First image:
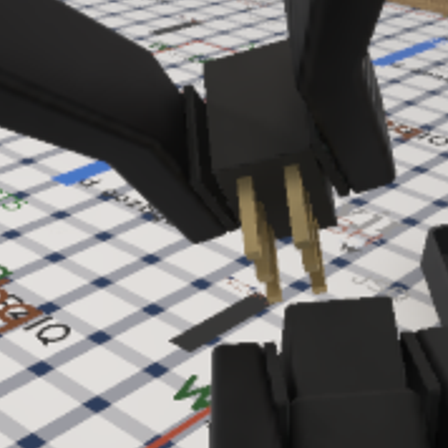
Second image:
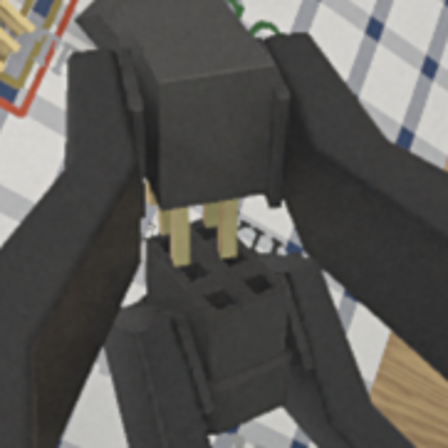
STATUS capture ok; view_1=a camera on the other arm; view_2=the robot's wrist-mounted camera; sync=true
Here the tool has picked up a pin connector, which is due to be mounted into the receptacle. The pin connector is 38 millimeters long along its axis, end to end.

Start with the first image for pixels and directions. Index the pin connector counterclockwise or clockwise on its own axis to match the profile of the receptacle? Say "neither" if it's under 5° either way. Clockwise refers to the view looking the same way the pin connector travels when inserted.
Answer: counterclockwise
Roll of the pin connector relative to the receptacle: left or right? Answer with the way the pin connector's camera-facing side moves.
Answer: left
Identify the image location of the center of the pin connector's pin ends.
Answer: (287, 273)
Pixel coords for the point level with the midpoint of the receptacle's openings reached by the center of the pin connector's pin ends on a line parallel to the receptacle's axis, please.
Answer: (295, 335)
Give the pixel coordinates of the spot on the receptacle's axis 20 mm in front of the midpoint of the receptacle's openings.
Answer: (315, 230)
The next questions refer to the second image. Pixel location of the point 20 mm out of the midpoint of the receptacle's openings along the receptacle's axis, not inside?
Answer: (216, 175)
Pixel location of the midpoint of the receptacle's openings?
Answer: (213, 262)
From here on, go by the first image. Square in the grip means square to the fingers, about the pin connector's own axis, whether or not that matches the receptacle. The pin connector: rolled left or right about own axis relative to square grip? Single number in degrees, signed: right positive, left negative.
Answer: 8
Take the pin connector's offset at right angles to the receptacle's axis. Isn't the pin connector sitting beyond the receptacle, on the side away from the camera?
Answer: No
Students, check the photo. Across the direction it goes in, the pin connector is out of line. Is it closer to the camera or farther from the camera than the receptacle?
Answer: Closer
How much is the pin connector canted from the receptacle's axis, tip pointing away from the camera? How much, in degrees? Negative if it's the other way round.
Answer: 0
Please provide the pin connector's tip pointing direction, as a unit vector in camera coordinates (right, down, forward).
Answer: [0.05, 0.91, -0.41]
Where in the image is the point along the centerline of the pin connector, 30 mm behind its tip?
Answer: (269, 130)
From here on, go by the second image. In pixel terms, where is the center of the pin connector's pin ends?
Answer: (188, 225)
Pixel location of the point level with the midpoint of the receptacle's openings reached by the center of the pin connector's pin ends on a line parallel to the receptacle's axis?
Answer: (188, 274)
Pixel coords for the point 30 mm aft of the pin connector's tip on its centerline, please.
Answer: (190, 79)
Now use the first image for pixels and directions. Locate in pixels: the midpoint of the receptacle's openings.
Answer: (330, 333)
